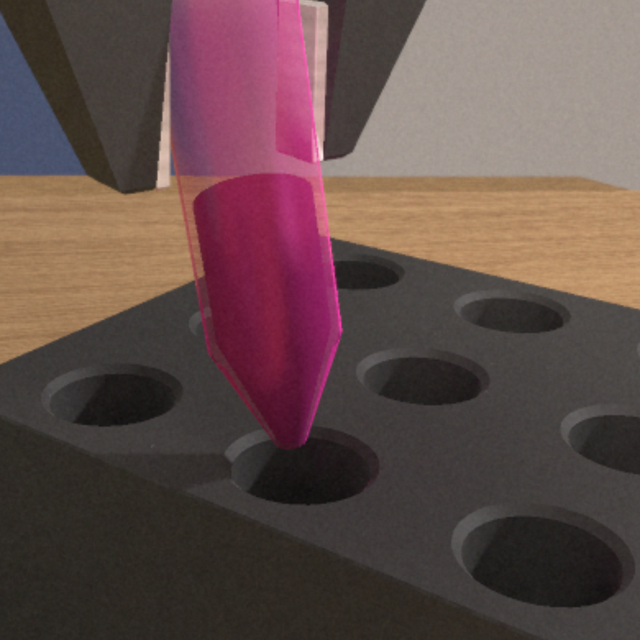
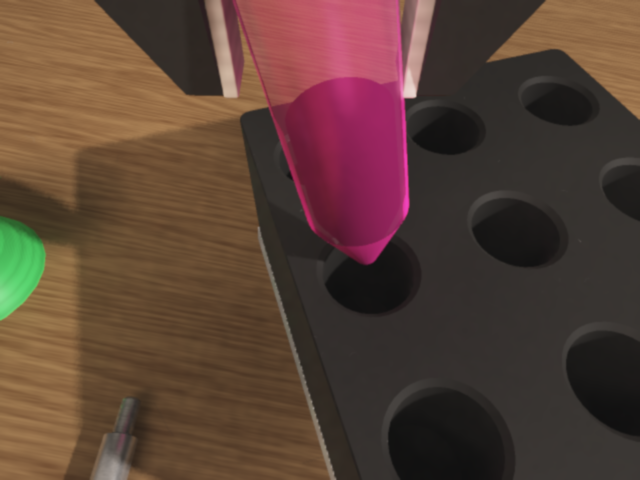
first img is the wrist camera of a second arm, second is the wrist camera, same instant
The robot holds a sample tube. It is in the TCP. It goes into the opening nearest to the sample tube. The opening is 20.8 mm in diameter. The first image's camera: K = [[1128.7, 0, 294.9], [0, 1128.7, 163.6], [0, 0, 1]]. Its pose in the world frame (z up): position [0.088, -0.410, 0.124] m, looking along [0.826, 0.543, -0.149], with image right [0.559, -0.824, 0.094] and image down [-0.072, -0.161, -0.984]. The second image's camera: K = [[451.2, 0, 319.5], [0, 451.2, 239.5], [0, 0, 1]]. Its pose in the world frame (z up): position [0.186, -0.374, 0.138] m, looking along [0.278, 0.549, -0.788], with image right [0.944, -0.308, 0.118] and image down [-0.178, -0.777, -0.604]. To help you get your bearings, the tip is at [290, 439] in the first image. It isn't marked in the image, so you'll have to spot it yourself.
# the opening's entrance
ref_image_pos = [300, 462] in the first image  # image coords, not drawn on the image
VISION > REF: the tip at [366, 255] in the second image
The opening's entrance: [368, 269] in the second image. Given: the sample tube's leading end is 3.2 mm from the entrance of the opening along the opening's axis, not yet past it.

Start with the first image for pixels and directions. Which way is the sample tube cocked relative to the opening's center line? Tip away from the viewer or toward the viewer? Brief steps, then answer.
If it were straight, the sample tube would be seen about 62° from end-on
It's seen about 56° from end-on
Its tail end leans 62 - 56 = 6° toward the viewer, so its tip points away from the viewer
=> away

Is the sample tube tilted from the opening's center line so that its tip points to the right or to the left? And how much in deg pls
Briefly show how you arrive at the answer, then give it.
Tip at [290, 439]
50 mm back along its center line: [241, 123]
If it were straight, that would be at [298, 110]
The difference has a component of 56.1 px to the left
At about 7.39 px/mm, that's 56.1 / 7.39 = 7.6 mm
Its tail end leans asin(7.6 / 50) = 9° that way, so its tip points to the right
=> 9° right

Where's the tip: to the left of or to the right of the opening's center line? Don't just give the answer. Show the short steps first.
Tip at [290, 439], opening at [300, 462]
Gap along the axis ≈ 3.2 mm
Pushed straight in, it lands at [290, 458]
Its miss has a component of 11.0 px to the left
Scale that way ≈ 6.71 px/mm
Offset = 11.0 / 6.71 = 1.6 mm
=> left

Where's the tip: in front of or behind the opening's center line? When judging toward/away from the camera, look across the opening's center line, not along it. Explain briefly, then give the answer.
The first image: tip at [290, 439], opening at [300, 462]
The second image: tip at [366, 255], opening at [368, 269]
Let g be the gap along the axis, d the offset away from the first image's camera, and s the offset to the right in the first image
s ≈ -1.6 mm
In the first image it looks 3.2 mm out along the axis: 0.87 g + 0.49 d = 3.2
In the second image it looks 3.0 mm out along the axis: 0.53 g + 0.76 d - 0.38 s = 3.0
Solving: g = 3.1 mm, d = 1.0 mm
=> behind
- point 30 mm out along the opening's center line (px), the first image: [306, 271]
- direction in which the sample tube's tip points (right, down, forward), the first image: [0.13, 0.93, 0.35]
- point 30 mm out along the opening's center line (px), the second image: [384, 176]
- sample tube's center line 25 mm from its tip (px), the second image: [351, 177]
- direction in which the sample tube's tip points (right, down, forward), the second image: [0.19, 0.57, 0.80]
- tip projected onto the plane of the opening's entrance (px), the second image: [364, 262]

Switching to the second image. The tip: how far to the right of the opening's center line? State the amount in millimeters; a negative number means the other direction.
-1.1

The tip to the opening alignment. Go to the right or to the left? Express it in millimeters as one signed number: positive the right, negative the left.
1.1
